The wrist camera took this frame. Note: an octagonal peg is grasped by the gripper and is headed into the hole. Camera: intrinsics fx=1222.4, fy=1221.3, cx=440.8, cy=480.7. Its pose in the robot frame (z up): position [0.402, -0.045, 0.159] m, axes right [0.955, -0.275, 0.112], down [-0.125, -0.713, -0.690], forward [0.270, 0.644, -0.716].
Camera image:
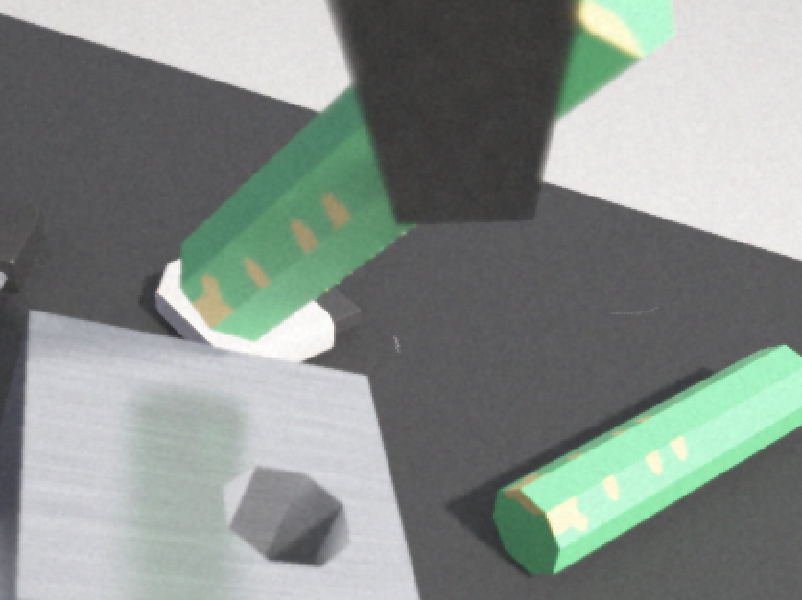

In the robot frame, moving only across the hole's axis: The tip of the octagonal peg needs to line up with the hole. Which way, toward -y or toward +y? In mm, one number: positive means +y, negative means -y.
-30.2

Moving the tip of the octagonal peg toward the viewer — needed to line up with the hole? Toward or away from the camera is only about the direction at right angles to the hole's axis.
Yes

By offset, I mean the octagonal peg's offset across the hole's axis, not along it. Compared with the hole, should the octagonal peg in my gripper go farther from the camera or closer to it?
It should go closer to the camera.

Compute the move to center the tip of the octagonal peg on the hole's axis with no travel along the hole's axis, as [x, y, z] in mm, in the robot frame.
[4.7, -30.2, -2.3]

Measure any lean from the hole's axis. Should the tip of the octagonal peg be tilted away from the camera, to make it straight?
No

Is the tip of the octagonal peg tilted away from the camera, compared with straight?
Yes

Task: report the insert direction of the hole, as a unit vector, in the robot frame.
[-0.30, 0.02, -0.95]

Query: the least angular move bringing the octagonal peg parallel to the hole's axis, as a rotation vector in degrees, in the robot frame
[-25, -9, 7]

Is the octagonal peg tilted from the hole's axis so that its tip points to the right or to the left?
Left

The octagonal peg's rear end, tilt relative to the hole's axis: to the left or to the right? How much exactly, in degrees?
Right, 19°
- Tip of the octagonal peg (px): (235, 282)
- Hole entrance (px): (287, 515)
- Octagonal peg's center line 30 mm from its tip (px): (362, 176)
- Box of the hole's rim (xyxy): [223, 466, 350, 566]
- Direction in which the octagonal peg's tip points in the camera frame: [-0.60, 0.27, 0.75]
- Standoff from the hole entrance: 11.1 mm
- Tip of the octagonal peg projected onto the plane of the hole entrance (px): (210, 346)
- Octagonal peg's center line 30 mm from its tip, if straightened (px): (312, 80)
